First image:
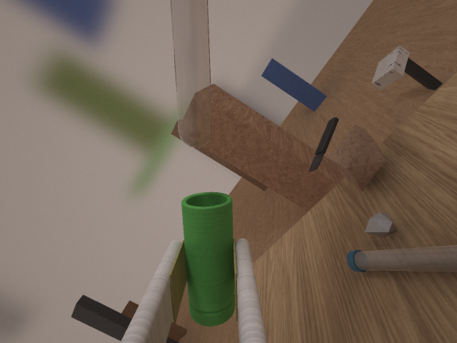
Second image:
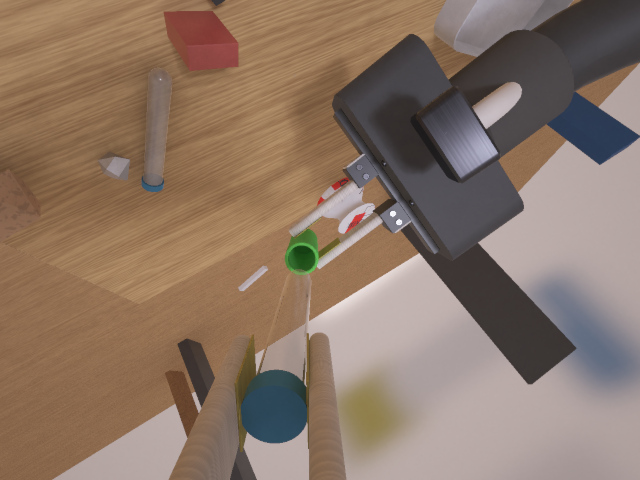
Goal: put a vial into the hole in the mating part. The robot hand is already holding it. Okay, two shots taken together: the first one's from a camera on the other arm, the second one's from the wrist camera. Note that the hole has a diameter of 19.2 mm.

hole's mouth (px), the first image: [206, 199]
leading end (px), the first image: [196, 147]
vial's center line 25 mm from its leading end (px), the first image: [193, 90]
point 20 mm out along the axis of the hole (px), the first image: [204, 156]
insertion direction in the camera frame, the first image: [0.03, 0.98, 0.20]
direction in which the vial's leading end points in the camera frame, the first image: [0.02, 0.98, 0.18]
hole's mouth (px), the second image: [301, 259]
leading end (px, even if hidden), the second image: [299, 277]
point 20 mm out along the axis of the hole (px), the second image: [300, 267]
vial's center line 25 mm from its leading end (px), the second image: [296, 293]
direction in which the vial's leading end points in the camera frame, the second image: [0.00, -0.22, 0.98]
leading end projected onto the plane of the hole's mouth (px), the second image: [300, 266]
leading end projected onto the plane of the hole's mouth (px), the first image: [199, 196]

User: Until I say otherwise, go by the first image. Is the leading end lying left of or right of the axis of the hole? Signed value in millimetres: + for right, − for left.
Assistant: -3

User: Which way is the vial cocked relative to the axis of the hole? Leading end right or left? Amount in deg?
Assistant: 0°

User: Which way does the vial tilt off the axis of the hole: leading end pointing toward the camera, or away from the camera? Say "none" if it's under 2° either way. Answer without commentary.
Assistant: none

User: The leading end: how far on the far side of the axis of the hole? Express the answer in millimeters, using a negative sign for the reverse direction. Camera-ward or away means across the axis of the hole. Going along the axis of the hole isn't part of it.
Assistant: 4

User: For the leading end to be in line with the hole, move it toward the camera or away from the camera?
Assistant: toward
